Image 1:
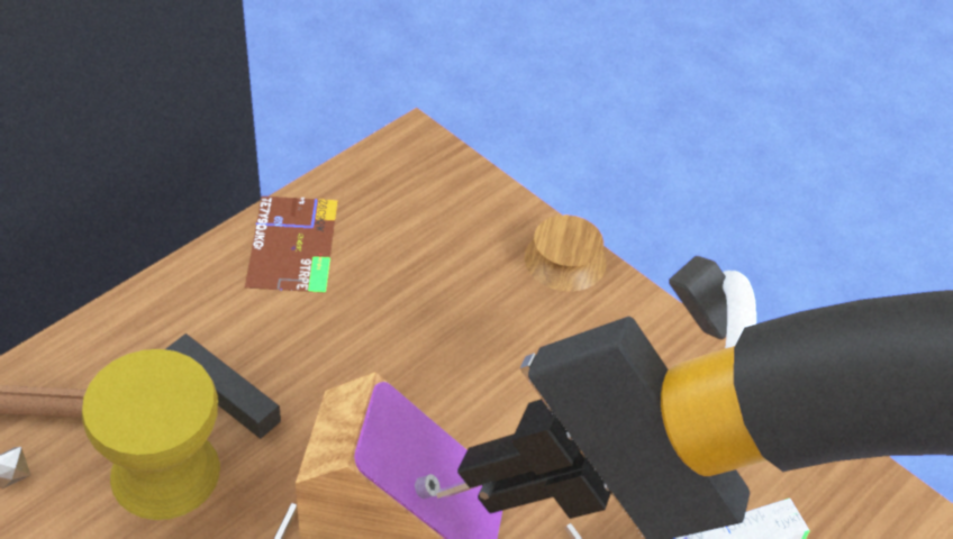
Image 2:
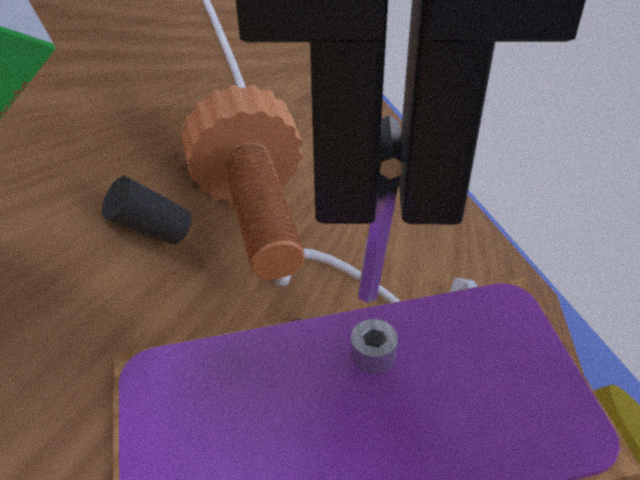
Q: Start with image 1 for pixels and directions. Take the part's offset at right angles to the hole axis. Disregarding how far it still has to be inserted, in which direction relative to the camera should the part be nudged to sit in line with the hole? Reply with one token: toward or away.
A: away
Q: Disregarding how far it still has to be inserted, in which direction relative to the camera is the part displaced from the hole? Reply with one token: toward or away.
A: toward
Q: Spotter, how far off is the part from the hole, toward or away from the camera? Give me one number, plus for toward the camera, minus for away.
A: +5.3 mm
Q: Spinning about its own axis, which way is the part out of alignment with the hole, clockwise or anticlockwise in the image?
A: It's out clockwise.
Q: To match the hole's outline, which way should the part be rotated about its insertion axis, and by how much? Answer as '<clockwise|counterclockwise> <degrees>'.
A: counterclockwise 14
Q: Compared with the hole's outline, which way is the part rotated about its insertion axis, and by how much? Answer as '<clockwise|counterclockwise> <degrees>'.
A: clockwise 14
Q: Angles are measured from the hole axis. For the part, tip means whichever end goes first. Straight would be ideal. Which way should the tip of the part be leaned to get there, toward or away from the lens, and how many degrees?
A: Toward the lens, 6°
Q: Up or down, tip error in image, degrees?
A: Down 3°
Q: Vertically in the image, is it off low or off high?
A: Low
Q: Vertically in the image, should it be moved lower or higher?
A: Higher
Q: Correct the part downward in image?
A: No
